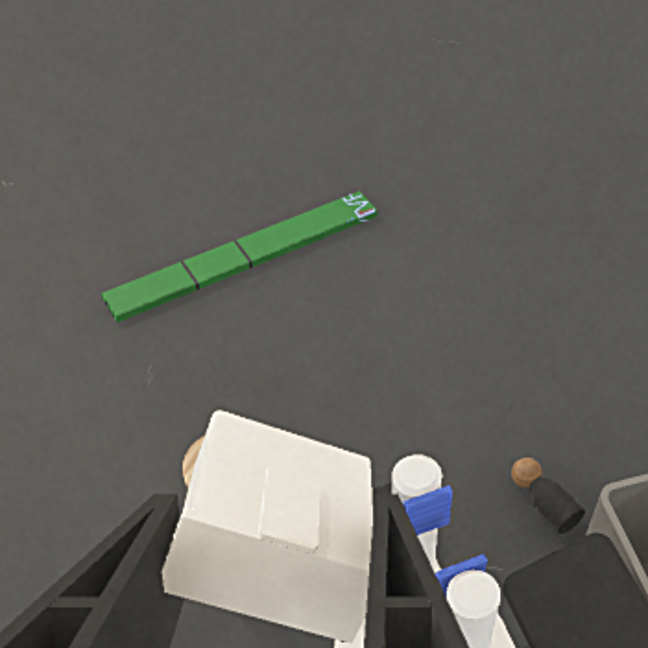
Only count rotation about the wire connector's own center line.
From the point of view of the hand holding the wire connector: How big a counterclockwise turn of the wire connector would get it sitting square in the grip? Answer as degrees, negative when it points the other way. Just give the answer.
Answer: +22
